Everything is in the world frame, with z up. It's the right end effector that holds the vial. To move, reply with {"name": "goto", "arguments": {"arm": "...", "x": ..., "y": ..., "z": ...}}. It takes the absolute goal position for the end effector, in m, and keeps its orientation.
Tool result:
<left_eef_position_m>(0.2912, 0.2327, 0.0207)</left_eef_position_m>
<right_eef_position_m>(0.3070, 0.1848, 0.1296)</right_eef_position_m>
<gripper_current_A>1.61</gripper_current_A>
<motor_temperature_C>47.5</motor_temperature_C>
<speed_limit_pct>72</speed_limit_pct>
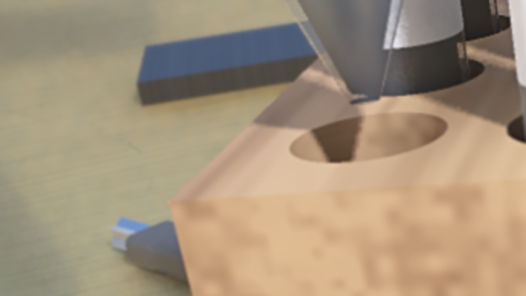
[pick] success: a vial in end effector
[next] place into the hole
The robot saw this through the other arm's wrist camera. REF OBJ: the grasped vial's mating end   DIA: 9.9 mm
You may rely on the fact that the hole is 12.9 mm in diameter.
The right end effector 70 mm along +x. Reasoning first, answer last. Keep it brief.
Now at (0.3070, 0.1848, 0.1296)
Move by (0.0700, 0.0000, 0.0000)
x: 0.3070 + 0.0700 = 0.3770
y: 0.1848 + 0.0000 = 0.1848
z: 0.1296 + 0.0000 = 0.1296
Answer: {"name": "goto", "arguments": {"arm": "right", "x": 0.3770, "y": 0.1848, "z": 0.1296}}
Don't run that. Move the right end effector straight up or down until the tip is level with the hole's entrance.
{"name": "goto", "arguments": {"arm": "right", "x": 0.3070, "y": 0.1848, "z": 0.1266}}
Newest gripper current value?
1.61 A
